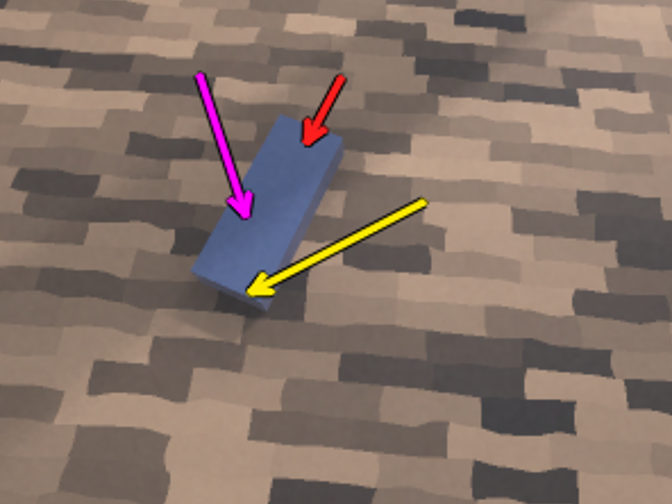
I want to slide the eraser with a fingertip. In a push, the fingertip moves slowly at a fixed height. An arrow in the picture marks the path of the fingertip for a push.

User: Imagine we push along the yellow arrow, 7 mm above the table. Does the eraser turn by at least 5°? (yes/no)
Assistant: yes

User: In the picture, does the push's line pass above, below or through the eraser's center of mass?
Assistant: Below it

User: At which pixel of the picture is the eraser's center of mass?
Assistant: (273, 207)

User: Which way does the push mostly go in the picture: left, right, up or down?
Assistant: left
